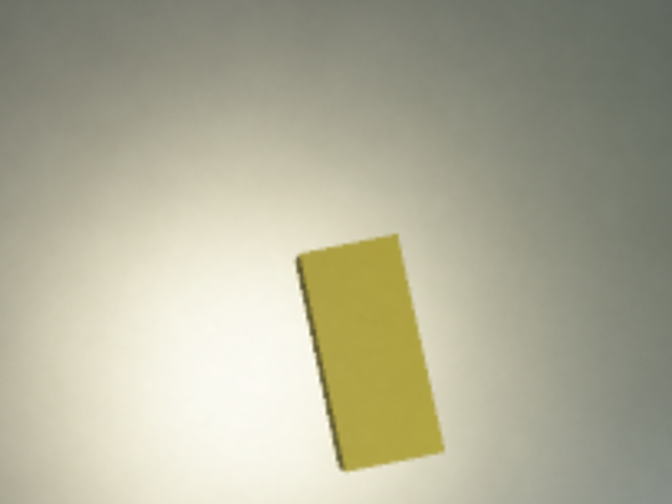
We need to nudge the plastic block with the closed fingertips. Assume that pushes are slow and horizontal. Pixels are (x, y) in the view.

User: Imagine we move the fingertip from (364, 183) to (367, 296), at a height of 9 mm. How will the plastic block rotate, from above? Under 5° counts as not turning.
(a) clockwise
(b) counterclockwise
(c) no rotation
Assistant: c

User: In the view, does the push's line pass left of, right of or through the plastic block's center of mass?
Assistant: Through it

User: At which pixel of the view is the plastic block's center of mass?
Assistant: (367, 353)

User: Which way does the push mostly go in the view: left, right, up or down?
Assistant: down
